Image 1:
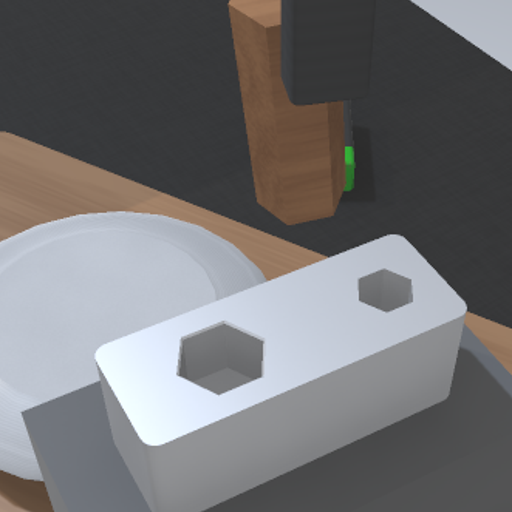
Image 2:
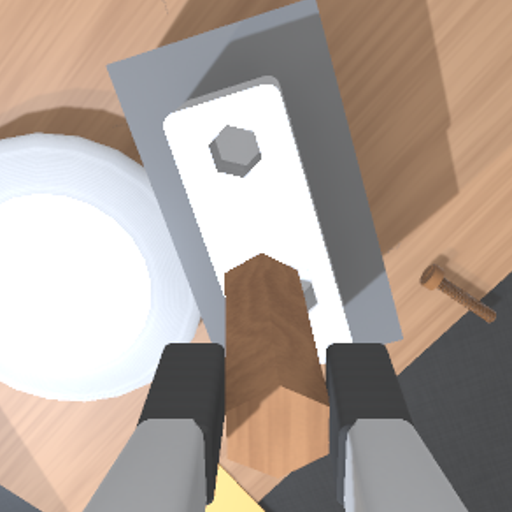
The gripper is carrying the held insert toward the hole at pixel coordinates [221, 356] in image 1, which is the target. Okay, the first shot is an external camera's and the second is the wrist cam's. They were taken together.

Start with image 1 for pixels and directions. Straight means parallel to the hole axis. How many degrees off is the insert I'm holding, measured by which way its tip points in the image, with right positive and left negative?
5°

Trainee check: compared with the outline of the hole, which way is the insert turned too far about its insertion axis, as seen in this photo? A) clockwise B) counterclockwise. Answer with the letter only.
A

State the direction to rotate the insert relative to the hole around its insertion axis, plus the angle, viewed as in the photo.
counterclockwise, 17°

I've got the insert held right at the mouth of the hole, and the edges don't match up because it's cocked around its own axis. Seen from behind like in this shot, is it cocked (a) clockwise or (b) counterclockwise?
a

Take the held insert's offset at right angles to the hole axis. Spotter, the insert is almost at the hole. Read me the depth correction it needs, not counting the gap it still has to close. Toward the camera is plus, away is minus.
+7.9 mm

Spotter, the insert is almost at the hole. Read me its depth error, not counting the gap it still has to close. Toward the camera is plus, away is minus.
-7.9 mm

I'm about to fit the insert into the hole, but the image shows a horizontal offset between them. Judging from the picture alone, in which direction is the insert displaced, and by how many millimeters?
Right, 17.1 mm.

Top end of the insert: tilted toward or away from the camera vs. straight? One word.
toward
